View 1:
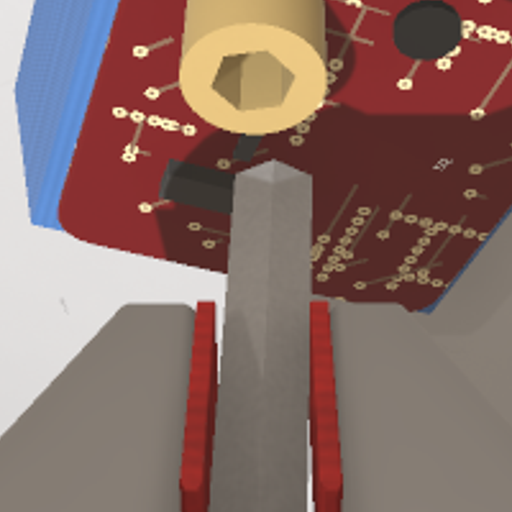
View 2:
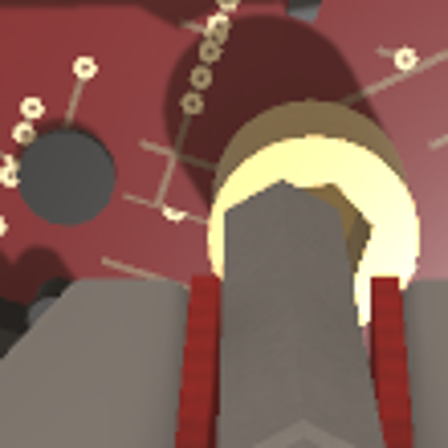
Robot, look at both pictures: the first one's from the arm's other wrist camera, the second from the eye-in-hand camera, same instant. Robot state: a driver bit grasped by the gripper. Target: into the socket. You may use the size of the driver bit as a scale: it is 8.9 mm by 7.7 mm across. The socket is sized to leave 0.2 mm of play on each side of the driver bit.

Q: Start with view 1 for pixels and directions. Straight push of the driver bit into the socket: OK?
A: Not yet. Turn the driver bit 19.2° clockwise, as seen from its back end. Move the driver bit 2.5 mm to the left and 3.7 mm toward the viewer. Then push it straight in.
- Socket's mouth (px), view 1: x=253, y=81
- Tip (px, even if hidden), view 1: x=273, y=186
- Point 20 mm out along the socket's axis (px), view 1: x=247, y=224
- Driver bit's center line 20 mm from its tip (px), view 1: x=266, y=350
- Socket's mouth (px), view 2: x=313, y=238
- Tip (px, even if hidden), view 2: x=281, y=239
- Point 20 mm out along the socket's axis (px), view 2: x=320, y=335
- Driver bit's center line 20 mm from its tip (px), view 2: x=290, y=351
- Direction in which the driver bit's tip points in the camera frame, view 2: [-0.04, -0.25, 0.97]
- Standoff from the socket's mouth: 11.6 mm
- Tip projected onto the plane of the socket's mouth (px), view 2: x=281, y=190
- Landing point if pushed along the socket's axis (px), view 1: x=275, y=107

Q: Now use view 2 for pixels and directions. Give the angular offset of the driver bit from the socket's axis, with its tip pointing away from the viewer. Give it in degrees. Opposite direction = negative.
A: -0.5
